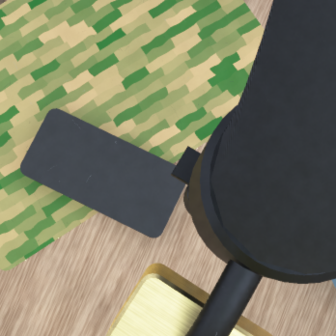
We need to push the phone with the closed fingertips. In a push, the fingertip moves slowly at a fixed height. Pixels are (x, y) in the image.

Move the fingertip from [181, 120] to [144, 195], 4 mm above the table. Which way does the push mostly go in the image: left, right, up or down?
down

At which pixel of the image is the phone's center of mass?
[104, 172]

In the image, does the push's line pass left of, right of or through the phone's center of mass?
Right of it

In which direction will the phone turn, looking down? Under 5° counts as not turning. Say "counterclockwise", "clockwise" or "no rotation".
clockwise
